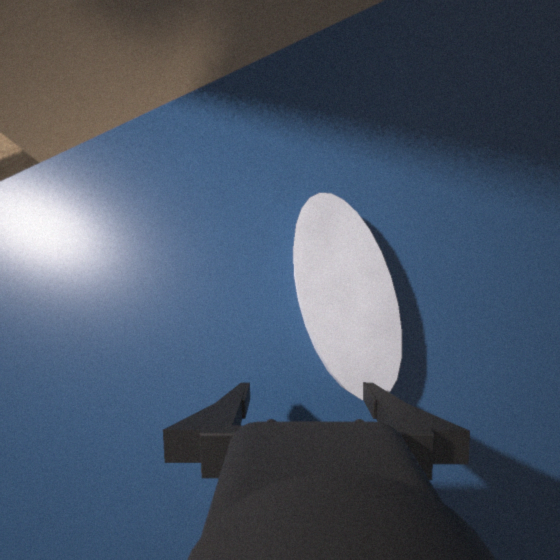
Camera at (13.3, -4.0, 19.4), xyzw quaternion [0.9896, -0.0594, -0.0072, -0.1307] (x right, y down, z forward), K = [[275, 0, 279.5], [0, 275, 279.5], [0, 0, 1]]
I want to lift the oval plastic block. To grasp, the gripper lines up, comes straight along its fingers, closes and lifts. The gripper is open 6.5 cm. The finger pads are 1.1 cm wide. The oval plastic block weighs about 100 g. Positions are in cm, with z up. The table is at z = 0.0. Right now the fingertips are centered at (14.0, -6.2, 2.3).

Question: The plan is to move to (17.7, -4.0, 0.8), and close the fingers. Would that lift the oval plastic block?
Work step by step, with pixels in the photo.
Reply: Open fingertips: (306, 345) and (407, 344)
Their height above the table: 0.8 cm
Way in: clear.
The fingers overlap it by 1.1 cm from their tips.
Width at the pads: 5.4 cm
Once gripped, the pads press on it about 15° from head-on.
Weight: about 100 g
Center of mass: (342, 289)
The pads can hold that.
Answer: Yes
